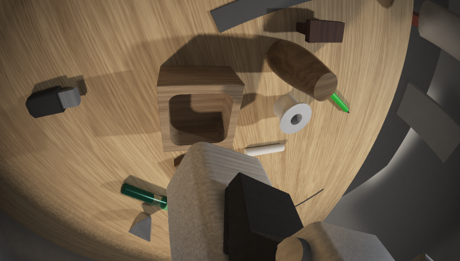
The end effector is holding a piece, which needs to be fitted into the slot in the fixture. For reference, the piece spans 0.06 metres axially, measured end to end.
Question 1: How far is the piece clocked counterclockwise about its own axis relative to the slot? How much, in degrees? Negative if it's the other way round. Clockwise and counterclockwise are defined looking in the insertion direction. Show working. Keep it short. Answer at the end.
Across its tip, its midline runs from (176, 169) to (243, 183)
Matched to the slot, that would run from (174, 180) to (249, 173)
So it's rolled about 25° clockwise
Final answer: -25
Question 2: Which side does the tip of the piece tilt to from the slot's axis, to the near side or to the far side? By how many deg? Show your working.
Tip at (213, 177)
20 mm back along its center line: (222, 214)
If it were straight, that would be at (223, 215)
The difference has a component of 1.2 px to the near side
At about 0.89 px/mm, that's 1.2 / 0.89 = 1.3 mm
Its back end leans asin(1.3 / 20) = 4° that way, so its tip points to the far side
Final answer: 4° to the far side
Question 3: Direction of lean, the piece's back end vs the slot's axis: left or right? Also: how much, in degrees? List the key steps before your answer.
Tip at (213, 177)
20 mm back along its center line: (222, 214)
If it were straight, that would be at (223, 215)
The difference has a component of 1.0 px left
At about 2.44 px/mm, that's 1.0 / 2.44 = 0.4 mm
Its back end leans asin(0.4 / 20) = 1° that way, so its tip points right
Final answer: 1° left
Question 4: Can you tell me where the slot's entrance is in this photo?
(200, 121)
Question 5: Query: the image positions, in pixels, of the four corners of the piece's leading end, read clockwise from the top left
(194, 138), (264, 160), (225, 202), (163, 192)
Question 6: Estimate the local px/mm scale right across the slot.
1.6
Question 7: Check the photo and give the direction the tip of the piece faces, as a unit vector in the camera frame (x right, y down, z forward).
[-0.24, -0.59, 0.77]
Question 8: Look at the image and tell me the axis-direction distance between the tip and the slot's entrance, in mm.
42.0
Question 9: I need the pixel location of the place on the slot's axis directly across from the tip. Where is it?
(213, 175)
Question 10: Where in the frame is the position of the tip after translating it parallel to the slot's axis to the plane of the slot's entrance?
(199, 123)
